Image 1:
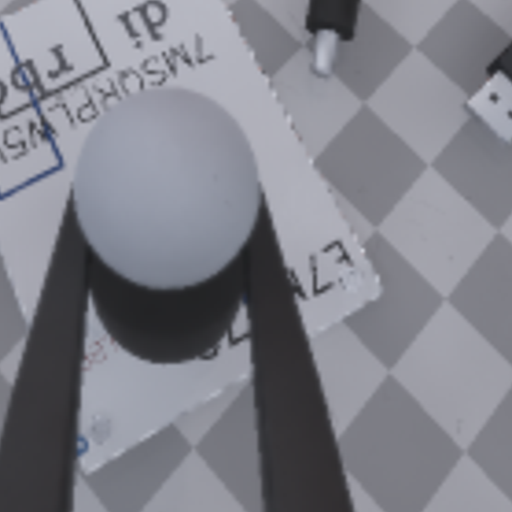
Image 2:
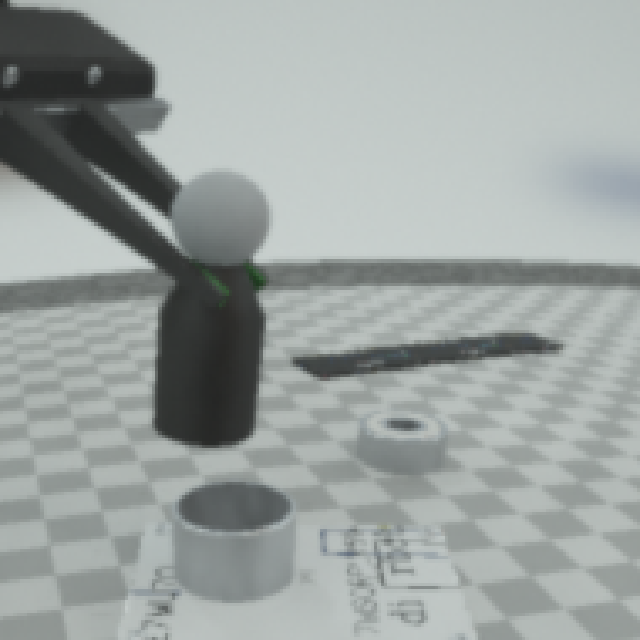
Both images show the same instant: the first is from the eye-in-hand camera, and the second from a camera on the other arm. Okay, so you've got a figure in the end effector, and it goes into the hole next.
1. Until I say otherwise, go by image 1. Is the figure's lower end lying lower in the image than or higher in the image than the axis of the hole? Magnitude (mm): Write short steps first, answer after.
Leading end at [167, 275], hole at [159, 240]
Gap along the axis ≈ 21.4 mm
Pushed straight in, it lands at [164, 288]
Its miss has a component of 48.2 px down in the image
Scale that way ≈ 5.63 px/mm
Offset = 48.2 / 5.63 = 8.6 mm
Answer: lower, 8.6 mm
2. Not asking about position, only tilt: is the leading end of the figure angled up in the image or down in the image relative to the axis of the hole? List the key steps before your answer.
Leading end at [167, 275]
50 mm back along its center line: [166, 197]
If it were straight, that would be at [175, 233]
The difference has a component of 36.3 px up in the image
At about 7.99 px/mm, that's 36.3 / 7.99 = 4.5 mm
Its upper end leans asin(4.5 / 50) = 5° that way, so its leading end points down in the image
Answer: down
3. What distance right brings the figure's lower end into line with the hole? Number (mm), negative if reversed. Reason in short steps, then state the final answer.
Leading end at [167, 275], hole at [159, 240]
Gap along the axis ≈ 21.4 mm
Pushed straight in, it lands at [164, 288]
Its miss has a component of 5.0 px right
Scale that way ≈ 5.08 px/mm
Offset = 5.0 / 5.08 = 1.0 mm
Answer: -1.0
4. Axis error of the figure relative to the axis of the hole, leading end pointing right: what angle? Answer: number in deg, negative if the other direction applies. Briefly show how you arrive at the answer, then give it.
Leading end at [167, 275]
50 mm back along its center line: [166, 197]
If it were straight, that would be at [175, 233]
The difference has a component of 8.5 px left
At about 7.37 px/mm, that's 8.5 / 7.37 = 1.2 mm
Its upper end leans asin(1.2 / 50) = 1° that way, so its leading end points right
Answer: 1
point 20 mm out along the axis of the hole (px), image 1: [161, 224]
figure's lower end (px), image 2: [203, 427]
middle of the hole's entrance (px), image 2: [233, 505]
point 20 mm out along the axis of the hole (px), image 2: [233, 436]
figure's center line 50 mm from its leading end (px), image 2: [218, 242]
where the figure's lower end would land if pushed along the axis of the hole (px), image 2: [204, 500]
